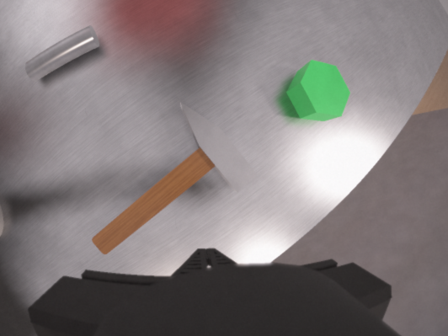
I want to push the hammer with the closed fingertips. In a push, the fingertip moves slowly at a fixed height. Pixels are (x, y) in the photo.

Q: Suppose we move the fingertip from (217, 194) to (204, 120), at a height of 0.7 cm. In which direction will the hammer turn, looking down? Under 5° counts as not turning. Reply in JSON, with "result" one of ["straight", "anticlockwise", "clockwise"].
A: {"result": "clockwise"}
